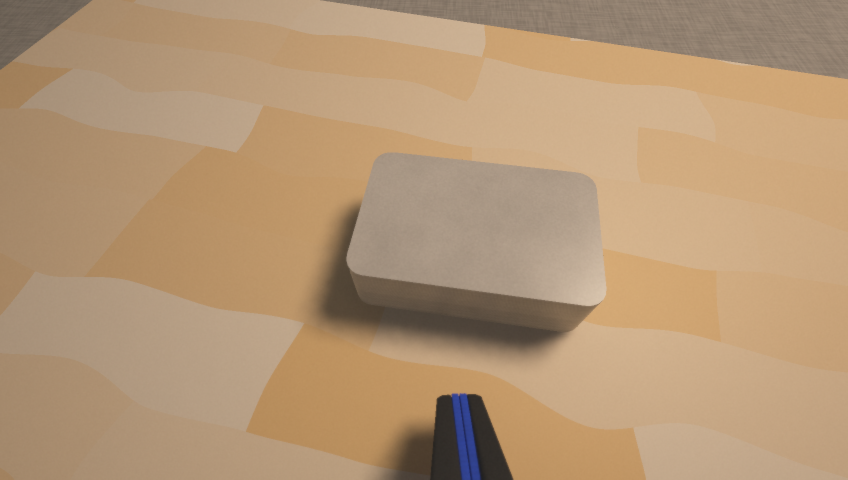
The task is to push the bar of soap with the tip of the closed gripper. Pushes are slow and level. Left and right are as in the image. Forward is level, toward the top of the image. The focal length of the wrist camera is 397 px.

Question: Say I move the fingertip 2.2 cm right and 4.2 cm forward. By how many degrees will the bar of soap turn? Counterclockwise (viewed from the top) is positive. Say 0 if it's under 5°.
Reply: 17
